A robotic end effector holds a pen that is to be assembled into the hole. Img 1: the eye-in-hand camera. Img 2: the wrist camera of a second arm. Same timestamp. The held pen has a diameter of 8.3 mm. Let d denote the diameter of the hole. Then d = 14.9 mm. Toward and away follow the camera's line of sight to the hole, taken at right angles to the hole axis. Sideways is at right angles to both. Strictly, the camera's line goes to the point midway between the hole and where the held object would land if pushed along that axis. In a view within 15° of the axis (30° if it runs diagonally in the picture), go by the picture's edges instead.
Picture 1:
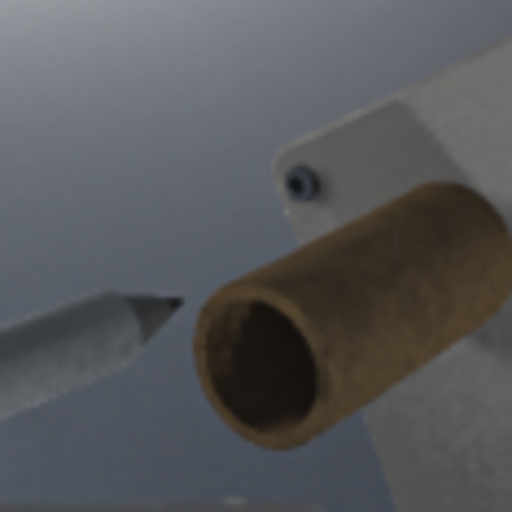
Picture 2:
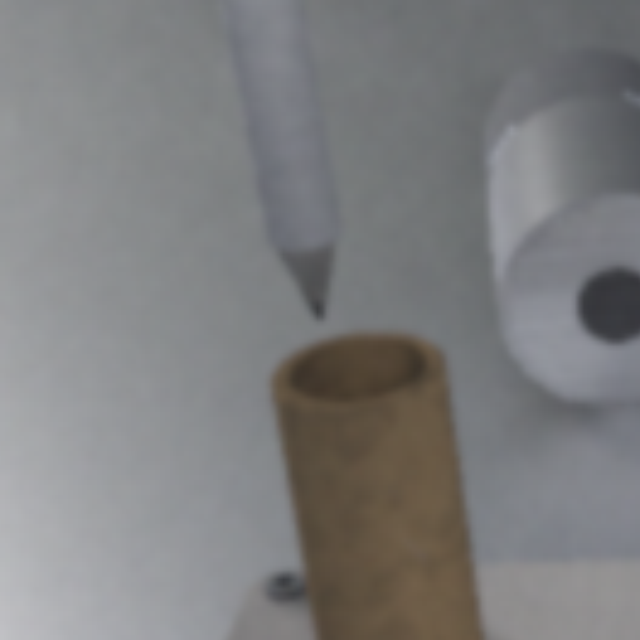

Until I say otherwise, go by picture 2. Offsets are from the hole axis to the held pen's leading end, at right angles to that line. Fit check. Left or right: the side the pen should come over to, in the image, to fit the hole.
Right
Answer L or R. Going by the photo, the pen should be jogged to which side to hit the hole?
R
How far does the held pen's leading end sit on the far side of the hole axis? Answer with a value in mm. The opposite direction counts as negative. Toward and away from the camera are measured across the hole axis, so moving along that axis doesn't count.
10.6
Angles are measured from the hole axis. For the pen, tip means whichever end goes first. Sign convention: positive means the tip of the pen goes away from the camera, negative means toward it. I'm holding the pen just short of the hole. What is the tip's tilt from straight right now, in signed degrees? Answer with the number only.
-2.2
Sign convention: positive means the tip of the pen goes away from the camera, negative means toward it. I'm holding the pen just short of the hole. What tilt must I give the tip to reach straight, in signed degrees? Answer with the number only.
2.2
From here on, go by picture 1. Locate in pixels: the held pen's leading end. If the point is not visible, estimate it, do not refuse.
[180, 301]
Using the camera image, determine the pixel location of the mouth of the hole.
[259, 367]
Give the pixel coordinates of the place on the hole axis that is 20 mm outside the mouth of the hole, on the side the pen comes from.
[125, 439]
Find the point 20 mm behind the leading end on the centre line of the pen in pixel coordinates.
[36, 358]
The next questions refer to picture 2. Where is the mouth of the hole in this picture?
[357, 368]
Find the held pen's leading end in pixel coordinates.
[320, 318]
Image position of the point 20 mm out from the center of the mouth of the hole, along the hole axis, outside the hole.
[330, 197]
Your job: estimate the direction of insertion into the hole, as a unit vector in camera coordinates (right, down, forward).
[0.04, 0.88, 0.48]
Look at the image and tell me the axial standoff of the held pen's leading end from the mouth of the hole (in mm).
1.5 mm
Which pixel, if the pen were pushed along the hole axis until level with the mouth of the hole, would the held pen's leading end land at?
[322, 331]
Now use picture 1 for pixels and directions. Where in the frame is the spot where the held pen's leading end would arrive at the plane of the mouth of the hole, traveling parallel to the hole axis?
[189, 296]
